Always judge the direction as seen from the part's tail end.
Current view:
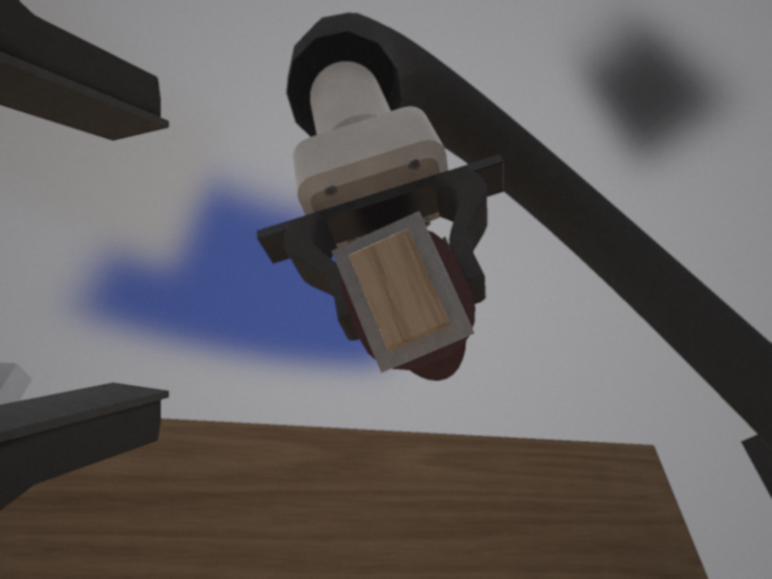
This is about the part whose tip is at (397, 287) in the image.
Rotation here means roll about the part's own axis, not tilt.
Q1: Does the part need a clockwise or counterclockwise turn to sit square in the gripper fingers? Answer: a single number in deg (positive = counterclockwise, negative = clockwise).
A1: +6

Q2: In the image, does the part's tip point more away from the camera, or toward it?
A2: Toward

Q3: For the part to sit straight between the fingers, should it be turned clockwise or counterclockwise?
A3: Counterclockwise
